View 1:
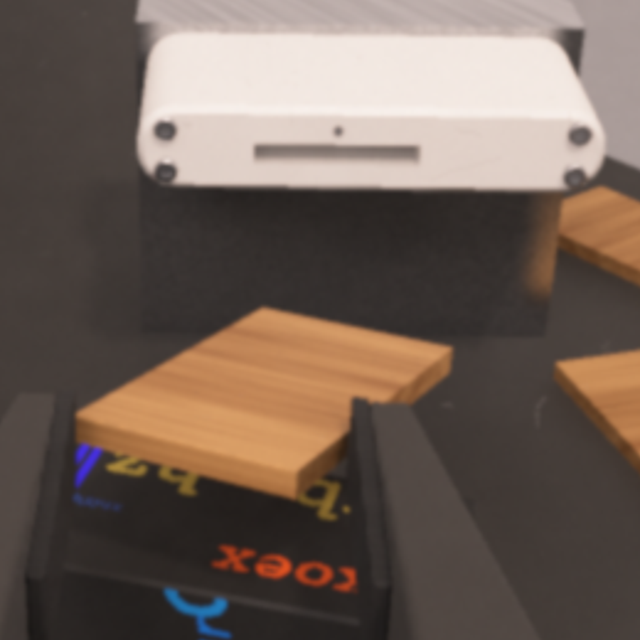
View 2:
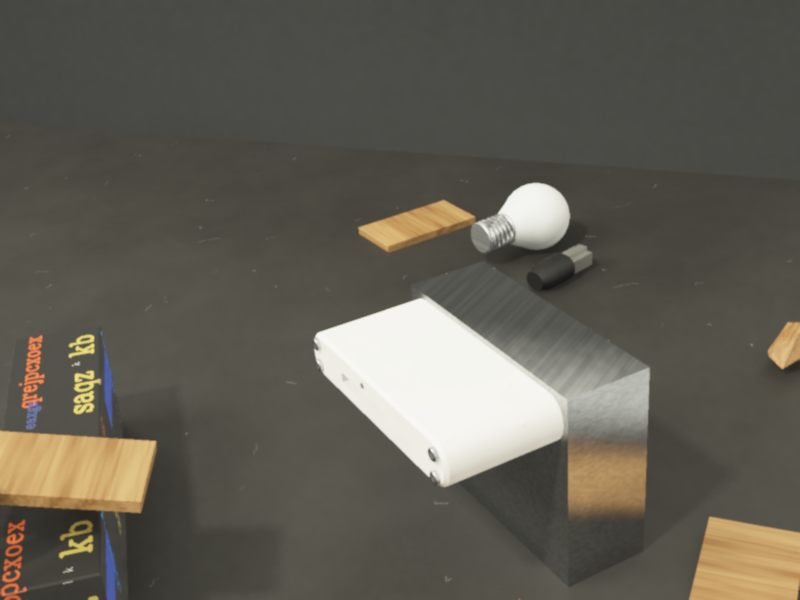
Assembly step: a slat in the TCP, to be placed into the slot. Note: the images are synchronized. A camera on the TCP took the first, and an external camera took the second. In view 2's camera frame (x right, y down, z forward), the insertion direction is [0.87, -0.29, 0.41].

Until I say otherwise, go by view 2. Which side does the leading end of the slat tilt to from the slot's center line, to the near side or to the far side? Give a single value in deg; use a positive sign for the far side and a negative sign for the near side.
-16
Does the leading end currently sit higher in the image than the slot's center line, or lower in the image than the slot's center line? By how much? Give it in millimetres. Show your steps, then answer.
Leading end at (149, 475), slot at (363, 398)
Gap along the axis ≈ 73.2 mm
Pushed straight in, it lands at (362, 397)
Its miss has a component of 1.3 px toward the top of the picture
Scale that way ≈ 3.05 px/mm
Offset = 1.3 / 3.05 = 0.4 mm
Final answer: Higher, 0.4 mm
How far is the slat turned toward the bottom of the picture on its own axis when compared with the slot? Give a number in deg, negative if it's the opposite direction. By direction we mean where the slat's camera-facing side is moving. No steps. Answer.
1
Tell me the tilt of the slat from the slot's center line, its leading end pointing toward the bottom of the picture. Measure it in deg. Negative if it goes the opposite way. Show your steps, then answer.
Leading end at (149, 475)
30 mm back along its center line: (47, 469)
If it were straight, that would be at (50, 511)
The difference has a component of 41.4 px toward the top of the picture
At about 3.39 px/mm, that's 41.4 / 3.39 = 12.2 mm
Its back end leans asin(12.2 / 30) = 24° that way, so its leading end points toward the bottom of the picture
Final answer: 24
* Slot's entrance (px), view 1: (337, 154)
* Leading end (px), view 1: (354, 339)
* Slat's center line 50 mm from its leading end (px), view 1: (209, 436)
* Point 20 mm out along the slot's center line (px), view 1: (342, 197)
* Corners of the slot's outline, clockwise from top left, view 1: (254, 143), (421, 145), (419, 166), (253, 163)
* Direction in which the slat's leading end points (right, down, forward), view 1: [0.44, -0.31, 0.84]
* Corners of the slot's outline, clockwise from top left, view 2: (341, 371), (386, 415), (387, 426), (342, 382)
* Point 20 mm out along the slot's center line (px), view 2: (308, 418)
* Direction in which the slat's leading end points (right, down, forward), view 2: [0.99, 0.08, 0.10]
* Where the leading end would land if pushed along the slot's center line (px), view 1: (332, 155)
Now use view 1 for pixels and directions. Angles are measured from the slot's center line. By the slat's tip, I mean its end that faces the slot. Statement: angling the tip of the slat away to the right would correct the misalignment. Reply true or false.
false
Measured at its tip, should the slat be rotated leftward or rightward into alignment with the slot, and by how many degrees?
Leftward, 24°
